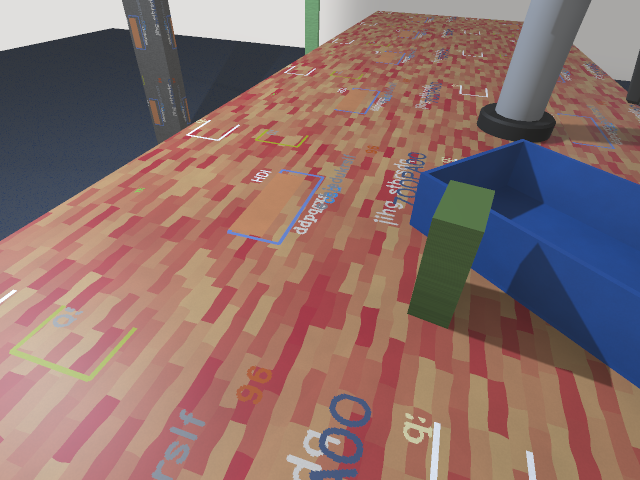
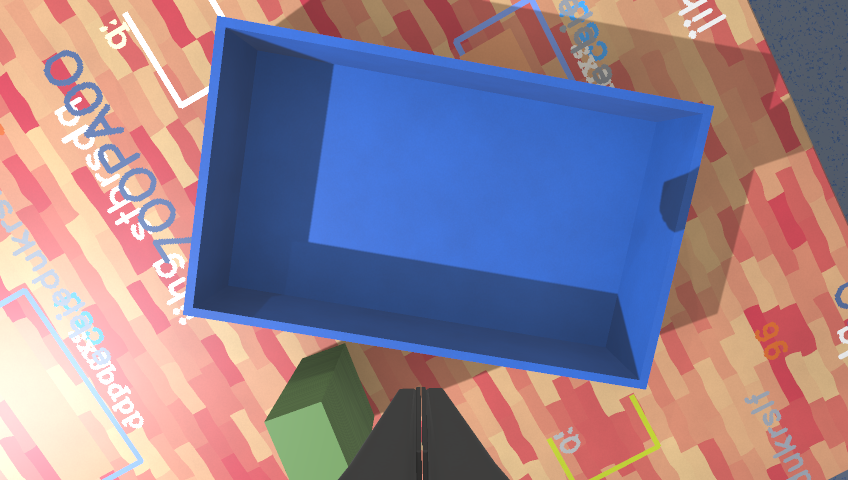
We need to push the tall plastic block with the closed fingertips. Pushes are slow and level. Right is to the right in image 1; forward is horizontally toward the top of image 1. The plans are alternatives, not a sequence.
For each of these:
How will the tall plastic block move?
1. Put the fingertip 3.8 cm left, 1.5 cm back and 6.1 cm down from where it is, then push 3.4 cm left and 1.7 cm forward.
It starts to tip over.
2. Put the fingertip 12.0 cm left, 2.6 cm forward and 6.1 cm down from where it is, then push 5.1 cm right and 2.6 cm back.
It starts to tip over.
